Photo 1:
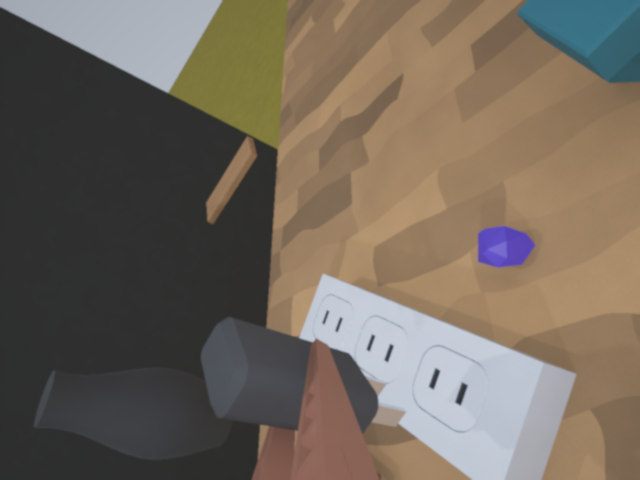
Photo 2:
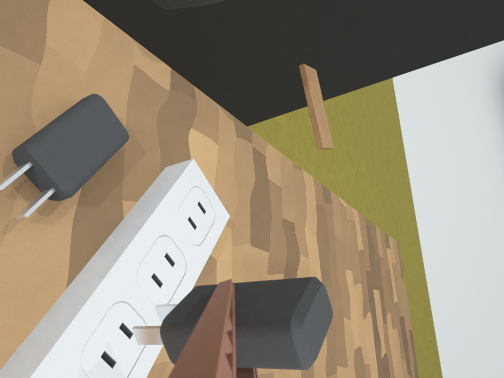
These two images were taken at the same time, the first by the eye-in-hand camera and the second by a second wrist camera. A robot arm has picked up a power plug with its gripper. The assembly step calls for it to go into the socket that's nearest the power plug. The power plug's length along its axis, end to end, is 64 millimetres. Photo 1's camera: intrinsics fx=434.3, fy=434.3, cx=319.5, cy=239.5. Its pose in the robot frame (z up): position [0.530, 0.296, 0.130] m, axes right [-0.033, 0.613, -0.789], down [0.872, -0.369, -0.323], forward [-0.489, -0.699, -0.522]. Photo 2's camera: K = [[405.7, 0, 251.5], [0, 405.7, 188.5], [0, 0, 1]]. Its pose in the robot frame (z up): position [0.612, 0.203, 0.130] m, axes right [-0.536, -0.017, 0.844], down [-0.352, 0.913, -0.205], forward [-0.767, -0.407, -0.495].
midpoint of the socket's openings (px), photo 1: (447, 386)
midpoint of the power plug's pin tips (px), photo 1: (390, 403)
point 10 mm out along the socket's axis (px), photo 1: (429, 381)
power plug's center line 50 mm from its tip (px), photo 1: (263, 373)
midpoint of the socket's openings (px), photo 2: (117, 344)
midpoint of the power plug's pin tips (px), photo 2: (147, 324)
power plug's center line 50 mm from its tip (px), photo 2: (273, 321)
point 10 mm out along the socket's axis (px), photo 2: (135, 344)
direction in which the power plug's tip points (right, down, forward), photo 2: [-0.86, 0.18, 0.48]
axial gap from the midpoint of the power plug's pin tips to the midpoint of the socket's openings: 23.1 mm
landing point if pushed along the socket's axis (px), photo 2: (103, 326)
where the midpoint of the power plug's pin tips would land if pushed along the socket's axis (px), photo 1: (436, 411)

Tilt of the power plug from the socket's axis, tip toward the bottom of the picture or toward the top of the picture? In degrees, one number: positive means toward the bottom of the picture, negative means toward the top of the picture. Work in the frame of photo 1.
+2

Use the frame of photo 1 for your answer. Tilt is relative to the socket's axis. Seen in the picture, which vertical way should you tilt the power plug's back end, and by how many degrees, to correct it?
Down, 2°

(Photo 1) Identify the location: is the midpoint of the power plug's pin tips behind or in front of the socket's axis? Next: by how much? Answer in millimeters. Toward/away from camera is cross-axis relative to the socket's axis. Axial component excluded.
behind, 3.8 mm

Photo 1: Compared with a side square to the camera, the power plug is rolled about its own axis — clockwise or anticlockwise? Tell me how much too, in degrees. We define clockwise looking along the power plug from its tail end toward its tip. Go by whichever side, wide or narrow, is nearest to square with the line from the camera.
clockwise, 34°

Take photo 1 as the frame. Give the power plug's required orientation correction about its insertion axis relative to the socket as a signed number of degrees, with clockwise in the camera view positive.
-18°

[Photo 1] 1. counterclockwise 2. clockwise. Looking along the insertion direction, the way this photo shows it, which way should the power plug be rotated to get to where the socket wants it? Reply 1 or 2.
1

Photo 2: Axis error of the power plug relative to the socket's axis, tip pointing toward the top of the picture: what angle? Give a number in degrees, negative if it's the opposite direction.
+1

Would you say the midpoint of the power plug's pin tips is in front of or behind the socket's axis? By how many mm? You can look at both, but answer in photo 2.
in front, 7.4 mm

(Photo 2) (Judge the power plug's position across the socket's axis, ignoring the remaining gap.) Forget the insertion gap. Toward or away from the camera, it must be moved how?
Away from the camera
